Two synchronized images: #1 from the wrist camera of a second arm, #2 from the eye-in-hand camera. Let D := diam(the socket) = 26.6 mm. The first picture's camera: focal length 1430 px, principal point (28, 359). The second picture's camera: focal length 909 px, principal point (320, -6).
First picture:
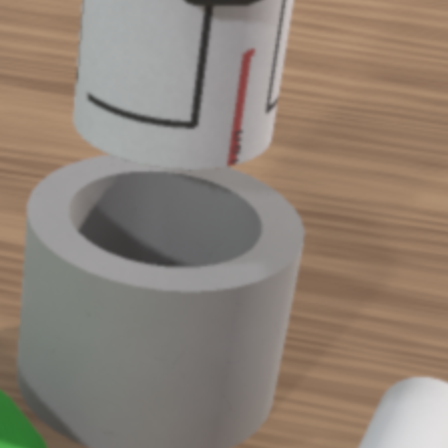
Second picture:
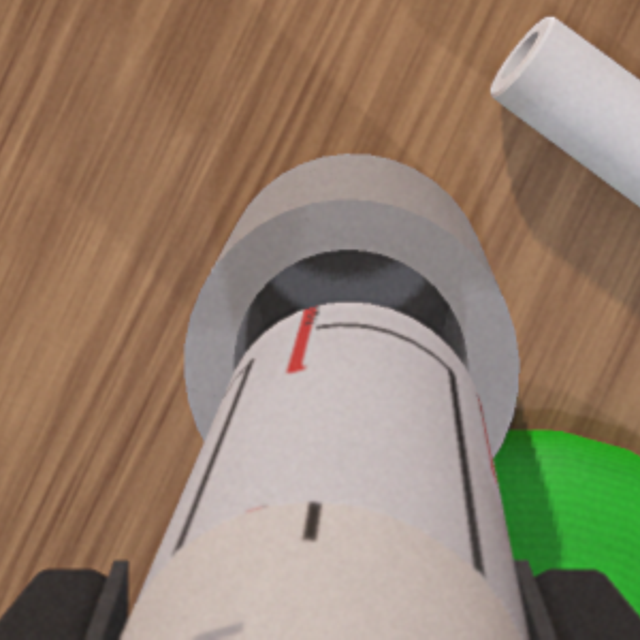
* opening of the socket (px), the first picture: (165, 216)
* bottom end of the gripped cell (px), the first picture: (171, 128)
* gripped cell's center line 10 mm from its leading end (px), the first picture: (180, 55)
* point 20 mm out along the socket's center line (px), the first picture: (182, 80)
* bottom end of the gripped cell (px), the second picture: (352, 432)
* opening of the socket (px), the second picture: (350, 366)
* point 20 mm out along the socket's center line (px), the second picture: (345, 458)
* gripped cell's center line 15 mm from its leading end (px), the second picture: (343, 522)
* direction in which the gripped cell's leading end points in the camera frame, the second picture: [0.08, -0.01, 1.00]
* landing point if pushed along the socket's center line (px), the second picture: (354, 373)
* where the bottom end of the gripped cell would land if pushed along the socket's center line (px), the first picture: (160, 218)

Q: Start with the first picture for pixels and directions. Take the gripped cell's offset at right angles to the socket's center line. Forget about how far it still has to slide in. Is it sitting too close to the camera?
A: Yes

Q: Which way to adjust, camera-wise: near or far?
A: Far.

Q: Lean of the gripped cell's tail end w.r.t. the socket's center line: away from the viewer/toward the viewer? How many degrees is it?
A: 2° away

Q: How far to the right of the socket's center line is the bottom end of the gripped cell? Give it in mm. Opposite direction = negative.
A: -1

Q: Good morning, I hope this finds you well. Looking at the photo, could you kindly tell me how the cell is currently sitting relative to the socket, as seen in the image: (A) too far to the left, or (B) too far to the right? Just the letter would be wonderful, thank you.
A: A

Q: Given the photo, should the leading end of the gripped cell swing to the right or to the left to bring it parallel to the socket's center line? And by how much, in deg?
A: 1° left
